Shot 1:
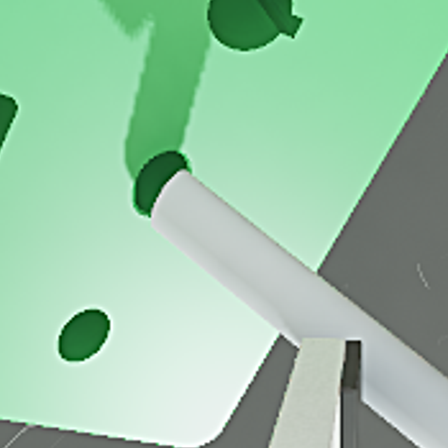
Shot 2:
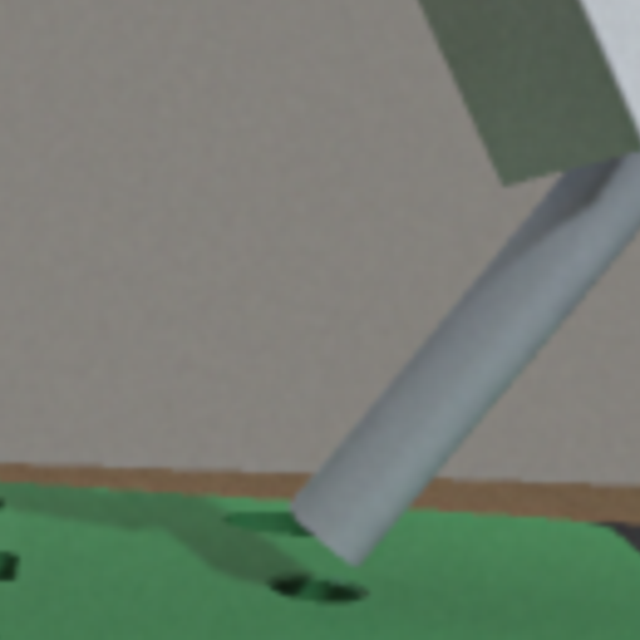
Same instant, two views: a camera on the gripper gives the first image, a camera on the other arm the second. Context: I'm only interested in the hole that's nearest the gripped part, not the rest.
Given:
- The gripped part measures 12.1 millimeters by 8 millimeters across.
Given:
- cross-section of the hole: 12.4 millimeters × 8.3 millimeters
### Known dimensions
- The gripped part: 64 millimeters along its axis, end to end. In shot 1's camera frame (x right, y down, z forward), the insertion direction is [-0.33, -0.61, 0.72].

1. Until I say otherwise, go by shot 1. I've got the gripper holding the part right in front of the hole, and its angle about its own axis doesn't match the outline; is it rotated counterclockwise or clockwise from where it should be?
It's rotated 9° counterclockwise from where it should be.

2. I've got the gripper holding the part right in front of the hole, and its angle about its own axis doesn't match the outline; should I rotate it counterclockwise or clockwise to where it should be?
Rotate it 9° clockwise.

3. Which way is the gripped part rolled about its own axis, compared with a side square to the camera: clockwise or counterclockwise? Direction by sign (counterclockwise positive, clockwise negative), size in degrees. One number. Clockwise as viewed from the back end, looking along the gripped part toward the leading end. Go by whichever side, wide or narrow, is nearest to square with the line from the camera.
36

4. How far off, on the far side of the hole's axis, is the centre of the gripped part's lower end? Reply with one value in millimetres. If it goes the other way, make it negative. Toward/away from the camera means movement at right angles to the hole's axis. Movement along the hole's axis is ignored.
0

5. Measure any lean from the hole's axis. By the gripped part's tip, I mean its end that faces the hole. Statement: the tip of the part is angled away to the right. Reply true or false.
false

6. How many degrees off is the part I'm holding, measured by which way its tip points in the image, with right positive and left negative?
-24°

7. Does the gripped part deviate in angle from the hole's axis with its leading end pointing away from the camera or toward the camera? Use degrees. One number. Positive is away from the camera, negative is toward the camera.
-26

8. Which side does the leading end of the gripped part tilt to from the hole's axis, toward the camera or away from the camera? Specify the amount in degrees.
toward, 26 degrees

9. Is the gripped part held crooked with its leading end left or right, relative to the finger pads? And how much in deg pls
left, 52 degrees
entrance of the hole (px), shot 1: (161, 184)
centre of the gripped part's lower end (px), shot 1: (169, 199)
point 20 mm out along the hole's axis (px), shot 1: (193, 252)
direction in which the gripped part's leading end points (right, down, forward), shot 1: [-0.74, -0.60, 0.29]
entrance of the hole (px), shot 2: (317, 587)
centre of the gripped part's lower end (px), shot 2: (323, 536)
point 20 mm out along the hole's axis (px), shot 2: (335, 372)
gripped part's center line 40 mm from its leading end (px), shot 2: (607, 194)
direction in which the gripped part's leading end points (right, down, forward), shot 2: [-0.63, 0.77, 0.13]
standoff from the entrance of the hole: 5 mm
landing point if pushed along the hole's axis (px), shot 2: (318, 587)
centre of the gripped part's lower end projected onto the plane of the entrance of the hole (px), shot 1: (162, 184)
